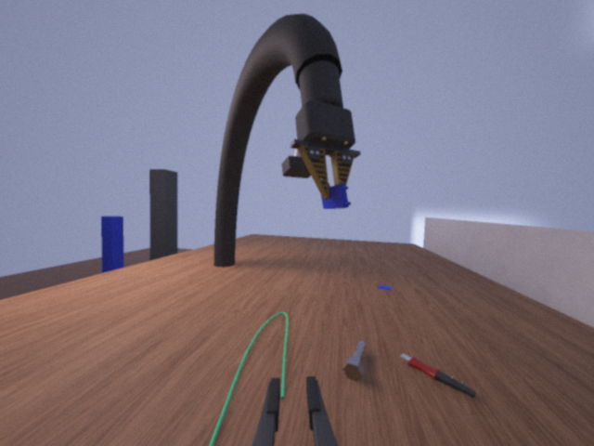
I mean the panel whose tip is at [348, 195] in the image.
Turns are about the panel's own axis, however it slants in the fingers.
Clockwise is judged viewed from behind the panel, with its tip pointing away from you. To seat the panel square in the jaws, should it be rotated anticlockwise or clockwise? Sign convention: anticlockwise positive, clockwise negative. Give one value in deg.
+14
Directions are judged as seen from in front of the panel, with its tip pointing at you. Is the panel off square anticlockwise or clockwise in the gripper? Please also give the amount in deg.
14° anticlockwise
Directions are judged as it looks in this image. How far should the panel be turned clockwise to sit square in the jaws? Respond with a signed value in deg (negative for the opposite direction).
+14
